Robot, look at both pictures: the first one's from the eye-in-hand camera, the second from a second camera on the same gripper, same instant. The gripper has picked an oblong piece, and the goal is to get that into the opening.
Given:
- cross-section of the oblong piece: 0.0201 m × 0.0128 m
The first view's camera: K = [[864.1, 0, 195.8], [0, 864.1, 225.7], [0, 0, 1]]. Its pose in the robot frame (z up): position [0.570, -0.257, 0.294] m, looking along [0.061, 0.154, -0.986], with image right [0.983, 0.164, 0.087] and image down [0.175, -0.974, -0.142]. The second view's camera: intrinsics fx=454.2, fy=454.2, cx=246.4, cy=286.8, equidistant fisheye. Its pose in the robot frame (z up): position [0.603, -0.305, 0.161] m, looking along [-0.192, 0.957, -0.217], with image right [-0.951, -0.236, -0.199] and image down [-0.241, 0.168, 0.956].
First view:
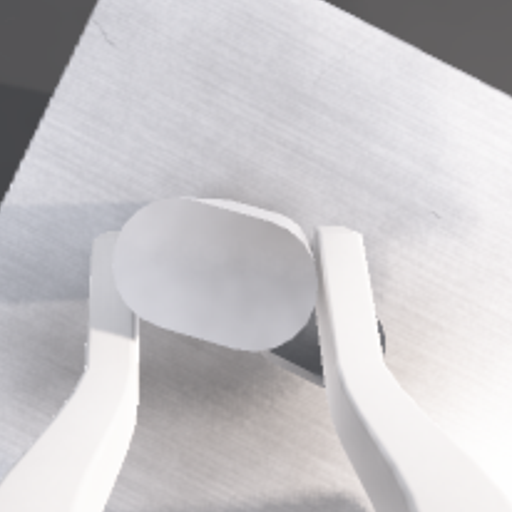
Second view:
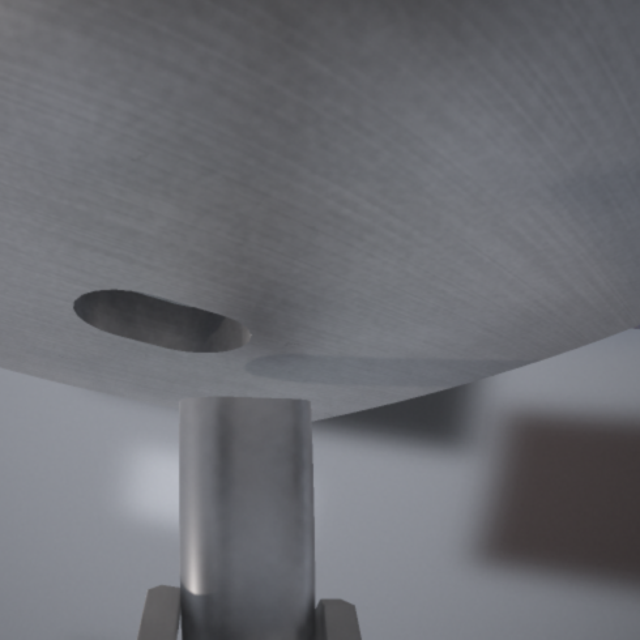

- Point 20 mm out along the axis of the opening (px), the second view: (145, 491)
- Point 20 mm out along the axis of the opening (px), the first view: (331, 367)
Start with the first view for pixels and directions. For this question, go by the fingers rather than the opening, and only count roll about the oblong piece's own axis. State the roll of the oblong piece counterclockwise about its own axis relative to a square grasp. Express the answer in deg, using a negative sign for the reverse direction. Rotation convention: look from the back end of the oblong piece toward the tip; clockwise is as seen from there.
-16.6
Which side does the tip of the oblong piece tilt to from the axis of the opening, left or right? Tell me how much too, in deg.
Right, 4.0°
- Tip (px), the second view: (246, 403)
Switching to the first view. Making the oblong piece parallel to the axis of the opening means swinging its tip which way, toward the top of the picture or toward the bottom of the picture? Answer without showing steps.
Up
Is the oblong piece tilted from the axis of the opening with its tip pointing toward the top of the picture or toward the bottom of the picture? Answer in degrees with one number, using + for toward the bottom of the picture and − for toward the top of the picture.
4.8
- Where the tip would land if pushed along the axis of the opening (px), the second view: (248, 368)
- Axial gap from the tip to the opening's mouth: 5.5 mm
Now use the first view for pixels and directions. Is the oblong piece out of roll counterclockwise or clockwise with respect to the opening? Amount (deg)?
Counterclockwise, 11.6°
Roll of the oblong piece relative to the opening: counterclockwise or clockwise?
Counterclockwise
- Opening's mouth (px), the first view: (317, 333)
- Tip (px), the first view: (243, 247)
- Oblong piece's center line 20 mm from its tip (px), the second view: (248, 535)
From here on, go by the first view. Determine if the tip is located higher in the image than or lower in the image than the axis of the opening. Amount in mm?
Higher, 14.9 mm
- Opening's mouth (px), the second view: (163, 326)
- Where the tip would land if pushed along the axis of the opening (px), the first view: (243, 242)
